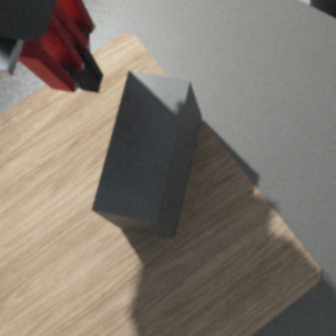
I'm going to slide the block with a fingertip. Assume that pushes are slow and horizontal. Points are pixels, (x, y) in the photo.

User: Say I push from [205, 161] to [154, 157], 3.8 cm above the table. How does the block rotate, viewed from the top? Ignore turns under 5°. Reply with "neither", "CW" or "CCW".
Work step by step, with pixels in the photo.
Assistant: In the photo, it goes mostly left.
The center of mass is at [152, 159].
The push's line passes through the center of mass.
Pushing left, through the center of mass, slides it with almost no turn.
Answer: neither
